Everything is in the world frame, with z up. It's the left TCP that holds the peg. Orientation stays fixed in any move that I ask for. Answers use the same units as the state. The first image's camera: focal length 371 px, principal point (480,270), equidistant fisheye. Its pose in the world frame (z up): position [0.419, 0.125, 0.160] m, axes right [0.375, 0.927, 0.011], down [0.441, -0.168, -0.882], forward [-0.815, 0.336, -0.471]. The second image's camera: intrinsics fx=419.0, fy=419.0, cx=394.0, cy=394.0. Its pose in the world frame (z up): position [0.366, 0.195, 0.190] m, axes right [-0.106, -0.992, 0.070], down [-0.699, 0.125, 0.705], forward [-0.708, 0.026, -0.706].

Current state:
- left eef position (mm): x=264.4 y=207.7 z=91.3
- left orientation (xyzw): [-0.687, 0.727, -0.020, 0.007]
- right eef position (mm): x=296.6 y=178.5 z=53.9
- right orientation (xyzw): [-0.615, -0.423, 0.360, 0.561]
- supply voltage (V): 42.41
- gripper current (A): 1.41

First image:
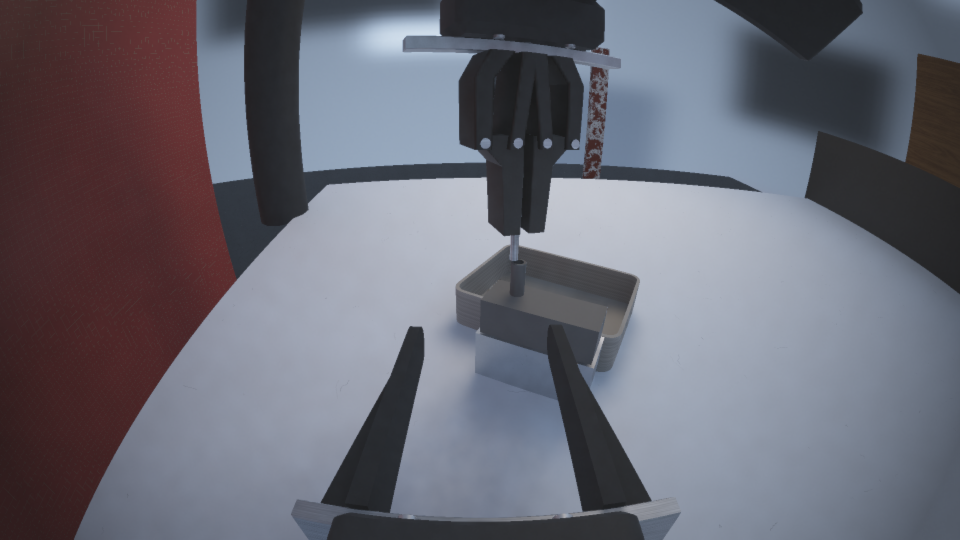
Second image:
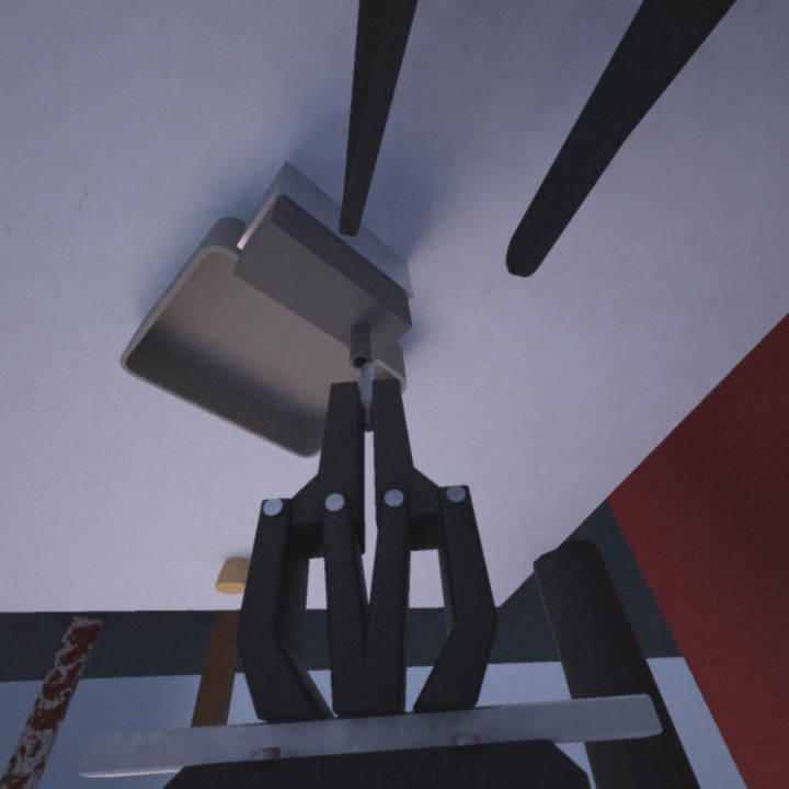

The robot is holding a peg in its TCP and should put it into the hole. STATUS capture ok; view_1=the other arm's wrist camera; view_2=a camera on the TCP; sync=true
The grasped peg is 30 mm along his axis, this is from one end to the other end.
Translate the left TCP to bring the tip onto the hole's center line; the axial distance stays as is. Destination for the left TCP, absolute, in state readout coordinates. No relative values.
x=266.3 y=209.9 z=91.3
